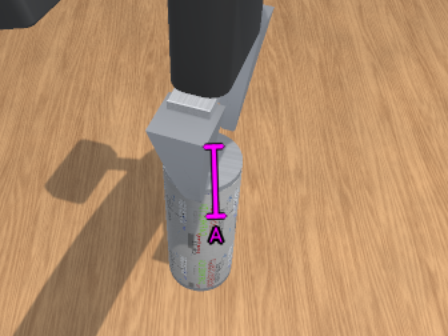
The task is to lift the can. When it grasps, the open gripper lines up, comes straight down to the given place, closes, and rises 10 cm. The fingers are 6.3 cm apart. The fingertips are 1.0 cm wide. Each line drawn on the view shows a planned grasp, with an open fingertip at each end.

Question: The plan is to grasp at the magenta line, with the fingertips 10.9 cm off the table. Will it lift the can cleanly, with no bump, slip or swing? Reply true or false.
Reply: true
